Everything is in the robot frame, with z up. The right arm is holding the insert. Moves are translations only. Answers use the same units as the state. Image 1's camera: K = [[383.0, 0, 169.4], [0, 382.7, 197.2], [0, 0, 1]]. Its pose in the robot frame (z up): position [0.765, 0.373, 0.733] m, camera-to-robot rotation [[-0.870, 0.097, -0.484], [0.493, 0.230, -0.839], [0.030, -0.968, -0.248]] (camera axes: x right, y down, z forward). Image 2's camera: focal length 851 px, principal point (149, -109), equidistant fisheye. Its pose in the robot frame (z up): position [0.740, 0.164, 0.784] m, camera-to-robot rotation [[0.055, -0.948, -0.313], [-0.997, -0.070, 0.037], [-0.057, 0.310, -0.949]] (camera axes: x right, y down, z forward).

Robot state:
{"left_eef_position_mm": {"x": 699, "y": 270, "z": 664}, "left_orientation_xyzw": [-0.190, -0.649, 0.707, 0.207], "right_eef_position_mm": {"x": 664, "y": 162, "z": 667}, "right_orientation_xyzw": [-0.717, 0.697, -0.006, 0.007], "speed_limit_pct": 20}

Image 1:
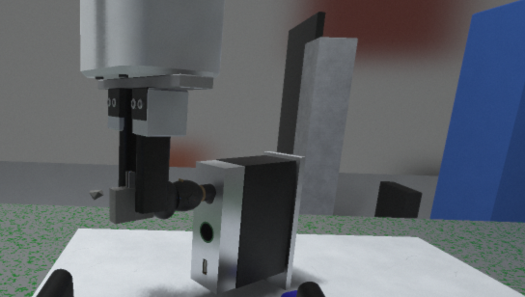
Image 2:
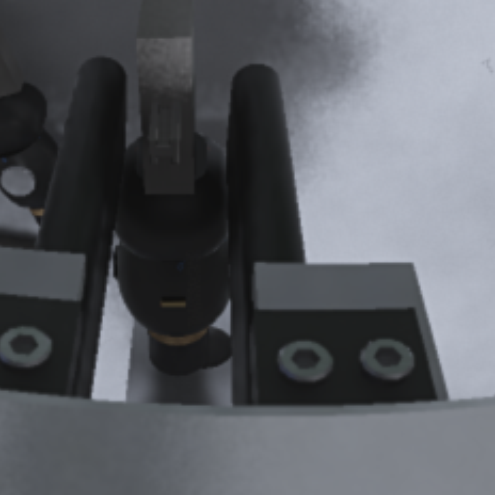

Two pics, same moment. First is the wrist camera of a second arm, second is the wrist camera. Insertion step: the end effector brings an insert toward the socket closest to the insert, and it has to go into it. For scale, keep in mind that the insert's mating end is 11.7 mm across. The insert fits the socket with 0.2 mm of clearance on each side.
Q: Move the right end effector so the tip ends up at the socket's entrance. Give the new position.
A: {"x": 662, "y": 157, "z": 662}
